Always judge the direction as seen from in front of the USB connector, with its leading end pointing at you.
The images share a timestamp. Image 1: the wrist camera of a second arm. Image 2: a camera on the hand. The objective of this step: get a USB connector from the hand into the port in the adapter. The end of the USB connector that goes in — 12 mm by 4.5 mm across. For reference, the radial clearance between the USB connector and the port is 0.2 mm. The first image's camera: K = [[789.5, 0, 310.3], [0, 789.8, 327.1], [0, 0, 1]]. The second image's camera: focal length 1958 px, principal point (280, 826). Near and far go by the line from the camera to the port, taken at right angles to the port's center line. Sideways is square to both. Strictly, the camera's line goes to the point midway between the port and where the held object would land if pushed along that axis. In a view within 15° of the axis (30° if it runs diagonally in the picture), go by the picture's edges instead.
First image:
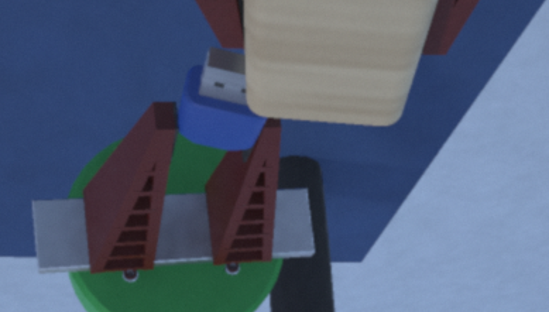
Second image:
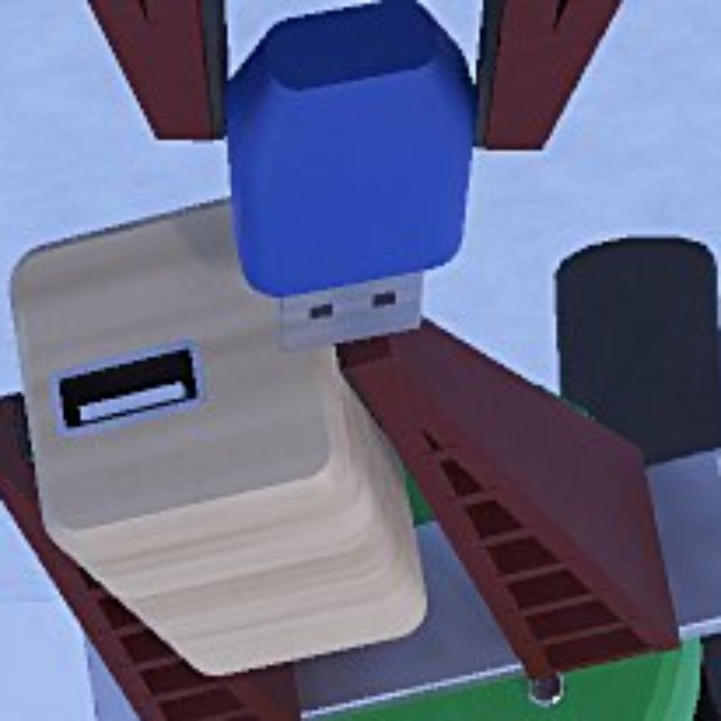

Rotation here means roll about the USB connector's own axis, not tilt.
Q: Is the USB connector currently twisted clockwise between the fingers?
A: Yes
